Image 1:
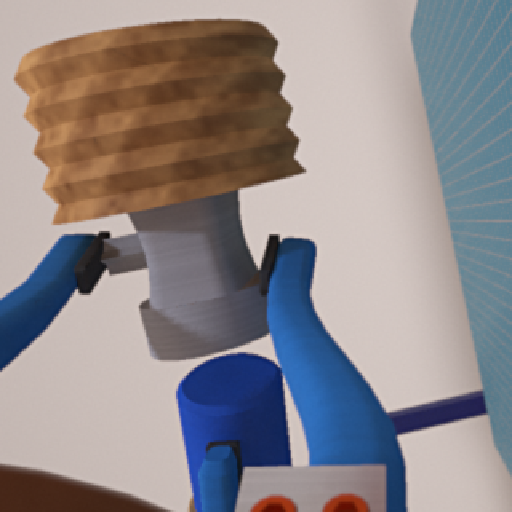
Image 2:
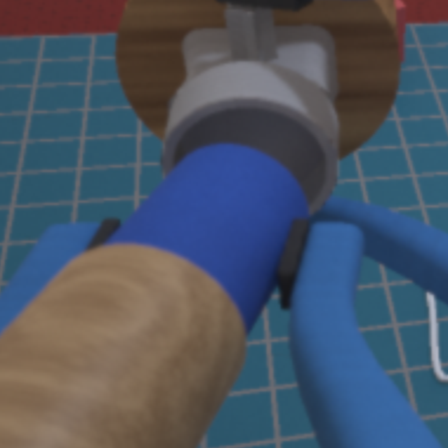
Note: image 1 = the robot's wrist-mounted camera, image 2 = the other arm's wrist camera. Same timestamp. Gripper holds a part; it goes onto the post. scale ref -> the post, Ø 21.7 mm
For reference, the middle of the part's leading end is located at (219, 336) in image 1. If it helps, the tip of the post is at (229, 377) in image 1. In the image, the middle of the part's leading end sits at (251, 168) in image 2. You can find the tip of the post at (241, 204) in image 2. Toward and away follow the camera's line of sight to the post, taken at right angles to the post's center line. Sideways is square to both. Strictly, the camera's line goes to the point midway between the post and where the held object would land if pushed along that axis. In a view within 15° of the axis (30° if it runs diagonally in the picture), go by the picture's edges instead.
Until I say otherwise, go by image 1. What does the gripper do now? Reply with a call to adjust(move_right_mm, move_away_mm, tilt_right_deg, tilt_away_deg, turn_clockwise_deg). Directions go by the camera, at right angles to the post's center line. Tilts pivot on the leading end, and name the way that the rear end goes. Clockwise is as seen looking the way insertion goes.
adjust(0.8, -1.9, 5, -17, 0)
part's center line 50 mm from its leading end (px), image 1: (164, 101)
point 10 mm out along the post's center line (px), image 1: (224, 337)
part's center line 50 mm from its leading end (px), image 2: (268, 16)
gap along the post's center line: 0.9 cm
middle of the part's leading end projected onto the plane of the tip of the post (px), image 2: (230, 195)
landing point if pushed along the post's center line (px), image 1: (224, 373)
